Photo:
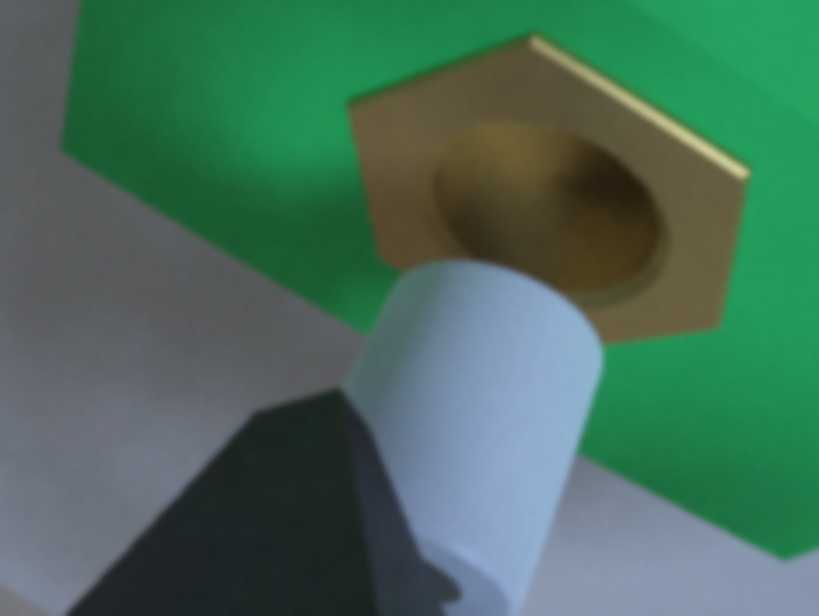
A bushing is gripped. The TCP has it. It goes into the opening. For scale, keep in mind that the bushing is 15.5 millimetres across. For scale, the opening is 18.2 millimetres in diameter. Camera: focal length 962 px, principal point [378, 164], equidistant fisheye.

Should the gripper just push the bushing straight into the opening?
Yes. It's lined up and straight, so slide it straight in.

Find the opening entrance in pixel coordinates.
[539, 224]

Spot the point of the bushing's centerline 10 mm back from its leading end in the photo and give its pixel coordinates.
[442, 458]

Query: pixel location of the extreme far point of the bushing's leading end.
[472, 389]

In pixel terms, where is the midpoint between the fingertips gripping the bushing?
[383, 500]

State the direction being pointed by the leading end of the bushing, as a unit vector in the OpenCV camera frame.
[0.38, -0.67, 0.64]

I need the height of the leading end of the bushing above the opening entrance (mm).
11

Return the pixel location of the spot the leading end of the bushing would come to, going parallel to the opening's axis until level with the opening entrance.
[538, 224]

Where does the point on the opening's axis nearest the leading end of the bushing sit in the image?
[493, 337]

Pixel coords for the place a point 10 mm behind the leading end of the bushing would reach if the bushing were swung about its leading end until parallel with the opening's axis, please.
[442, 458]
